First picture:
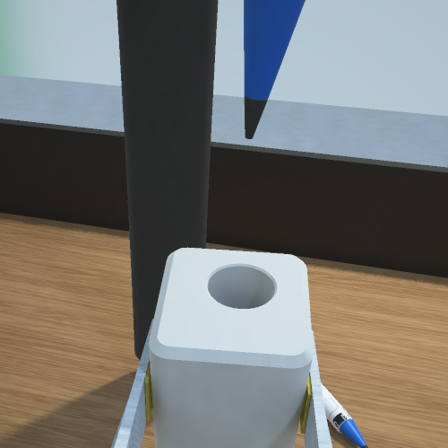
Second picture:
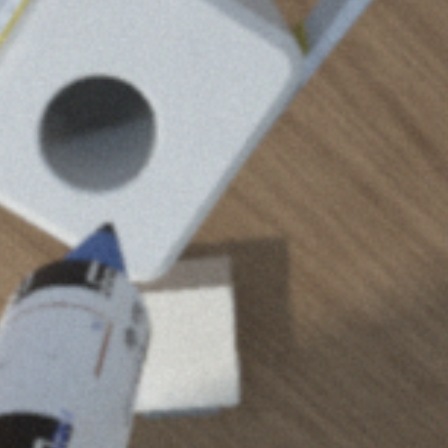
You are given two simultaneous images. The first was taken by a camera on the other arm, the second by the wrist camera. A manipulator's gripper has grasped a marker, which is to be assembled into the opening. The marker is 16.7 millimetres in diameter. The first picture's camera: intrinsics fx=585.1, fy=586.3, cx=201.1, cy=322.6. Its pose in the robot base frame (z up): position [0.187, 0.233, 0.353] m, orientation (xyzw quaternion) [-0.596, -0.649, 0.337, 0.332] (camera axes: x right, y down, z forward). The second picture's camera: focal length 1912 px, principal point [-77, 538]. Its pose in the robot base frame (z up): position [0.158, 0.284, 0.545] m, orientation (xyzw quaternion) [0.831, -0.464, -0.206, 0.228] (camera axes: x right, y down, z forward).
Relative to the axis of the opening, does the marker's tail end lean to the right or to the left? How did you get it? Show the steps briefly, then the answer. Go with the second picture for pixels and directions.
Leading end at [108, 228]
50 mm back along its center line: [61, 380]
If it were straight, that would be at [124, 372]
The difference has a component of 63.6 px to the left
At about 9.36 px/mm, that's 63.6 / 9.36 = 6.8 mm
Its tail end leans asin(6.8 / 50) = 8° that way, so its leading end points to the right
Final answer: left
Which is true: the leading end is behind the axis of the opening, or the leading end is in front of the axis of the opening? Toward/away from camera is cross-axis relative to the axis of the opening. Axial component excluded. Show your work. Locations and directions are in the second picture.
The second picture: leading end at [108, 228], opening at [98, 134]
The first picture: leading end at [248, 137], opening at [241, 285]
Let g be the gap along the axis, d the offset away from the second picture's camera, and s the offset to the right in the second picture
s ≈ -0.1 mm
In the second picture it looks 12.0 mm out along the axis: 0.26 g + 0.97 d = 12.0
In the first picture it looks 31.6 mm out along the axis: 0.78 g + 0.48 d - 0.41 s = 31.6
Solving: g = 39.3 mm, d = 1.8 mm
Final answer: behind
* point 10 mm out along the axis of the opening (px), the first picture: [243, 253]
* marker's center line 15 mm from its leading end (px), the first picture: [262, 64]
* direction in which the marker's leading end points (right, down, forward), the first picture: [-0.13, 0.78, 0.61]
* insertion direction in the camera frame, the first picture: [-0.02, 0.73, 0.68]
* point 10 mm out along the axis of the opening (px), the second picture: [100, 153]
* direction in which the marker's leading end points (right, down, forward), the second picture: [0.18, -0.47, 0.86]
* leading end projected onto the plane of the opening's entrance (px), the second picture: [99, 145]
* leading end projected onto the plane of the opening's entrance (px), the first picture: [237, 281]
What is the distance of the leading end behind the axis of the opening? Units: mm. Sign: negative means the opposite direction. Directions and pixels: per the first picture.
+1.4
